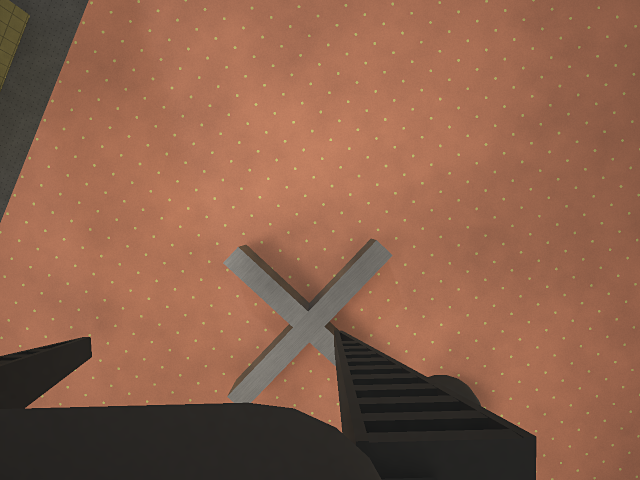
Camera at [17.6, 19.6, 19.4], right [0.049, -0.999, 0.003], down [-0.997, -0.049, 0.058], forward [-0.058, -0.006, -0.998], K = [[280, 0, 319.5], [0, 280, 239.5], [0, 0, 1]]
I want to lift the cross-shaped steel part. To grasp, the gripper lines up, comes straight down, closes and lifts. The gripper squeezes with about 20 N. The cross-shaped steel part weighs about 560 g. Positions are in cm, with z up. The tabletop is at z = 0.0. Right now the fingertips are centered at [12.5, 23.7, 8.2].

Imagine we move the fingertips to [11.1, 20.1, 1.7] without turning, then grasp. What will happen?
It's held firmly, and lifts cleanly.

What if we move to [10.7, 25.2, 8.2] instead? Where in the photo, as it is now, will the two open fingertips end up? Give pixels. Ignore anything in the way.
[55, 387] and [296, 381]

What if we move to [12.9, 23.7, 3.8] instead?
[155, 305] and [330, 300]

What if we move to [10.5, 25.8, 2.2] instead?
[136, 334] and [294, 329]
